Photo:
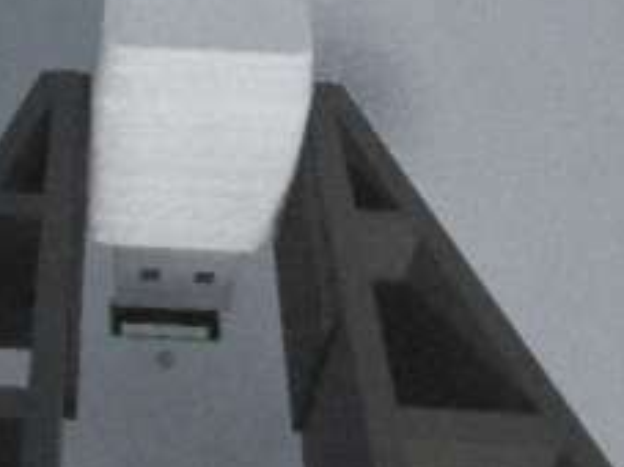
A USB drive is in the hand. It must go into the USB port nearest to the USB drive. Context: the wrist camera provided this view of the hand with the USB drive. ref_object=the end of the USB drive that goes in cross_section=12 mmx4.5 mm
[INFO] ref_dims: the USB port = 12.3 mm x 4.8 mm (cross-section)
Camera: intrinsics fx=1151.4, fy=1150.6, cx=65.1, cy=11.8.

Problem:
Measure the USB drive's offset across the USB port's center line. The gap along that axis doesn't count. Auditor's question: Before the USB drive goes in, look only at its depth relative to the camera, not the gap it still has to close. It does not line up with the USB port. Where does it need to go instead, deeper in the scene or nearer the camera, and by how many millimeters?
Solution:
Deeper in the scene, 5.4 mm

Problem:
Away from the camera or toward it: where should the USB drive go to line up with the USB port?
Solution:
Away from it

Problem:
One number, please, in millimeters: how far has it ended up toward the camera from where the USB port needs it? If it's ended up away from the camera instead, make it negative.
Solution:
+5.4 mm
